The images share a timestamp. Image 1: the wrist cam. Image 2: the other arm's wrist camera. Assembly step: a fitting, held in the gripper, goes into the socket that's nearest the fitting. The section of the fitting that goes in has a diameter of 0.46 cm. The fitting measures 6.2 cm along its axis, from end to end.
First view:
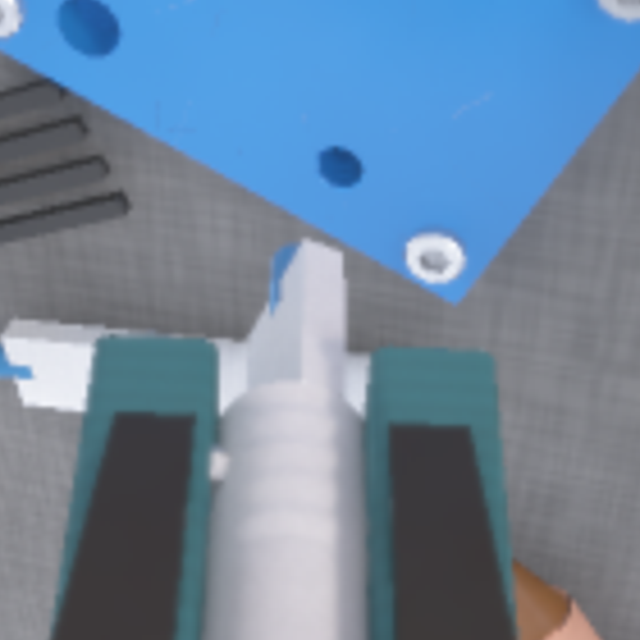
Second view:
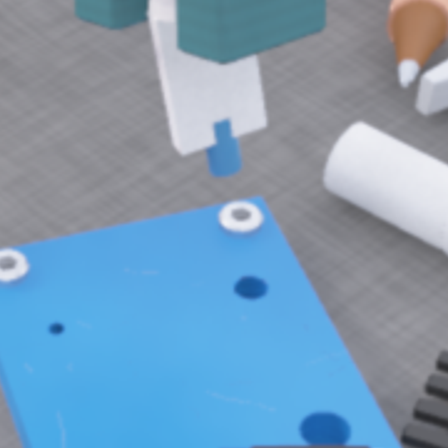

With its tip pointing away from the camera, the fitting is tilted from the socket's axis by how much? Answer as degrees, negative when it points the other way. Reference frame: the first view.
8
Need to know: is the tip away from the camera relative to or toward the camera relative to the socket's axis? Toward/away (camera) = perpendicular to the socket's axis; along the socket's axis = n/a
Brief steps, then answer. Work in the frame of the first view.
The first view: tip at [296, 262], socket at [339, 168]
The second view: tip at [225, 168], socket at [251, 287]
Let g be the gap along the axis, d the offset away from the first view's camera, and s the offset to the right in the first view
s ≈ 0.1 mm
In the first view it looks 9.5 mm out along the axis: 0.6 g + 0.8 d = 9.5
In the second view it looks -5.1 mm across the axis (right is positive): 0.88 d - 0.48 s = -5.1
Solving: g = 23.5 mm, d = -5.7 mm
=> Toward
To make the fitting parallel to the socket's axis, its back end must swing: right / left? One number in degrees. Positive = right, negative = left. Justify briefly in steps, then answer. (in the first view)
Tip at [296, 262]
30 mm back along its center line: [289, 491]
If it were straight, that would be at [188, 492]
The difference has a component of 90.1 px right
At about 12.86 px/mm, that's 90.1 / 12.86 = 7.0 mm
Its back end leans asin(7.0 / 30) = 13° that way, so its tip points left
=> -13
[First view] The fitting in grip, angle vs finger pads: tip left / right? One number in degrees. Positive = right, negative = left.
0
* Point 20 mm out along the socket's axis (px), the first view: [285, 281]
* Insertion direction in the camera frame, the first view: [0.29, -0.68, 0.68]
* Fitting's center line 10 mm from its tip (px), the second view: [214, 101]
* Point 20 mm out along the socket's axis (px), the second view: [262, 179]
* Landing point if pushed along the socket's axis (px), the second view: [215, 296]
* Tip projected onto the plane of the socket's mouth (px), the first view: [359, 128]
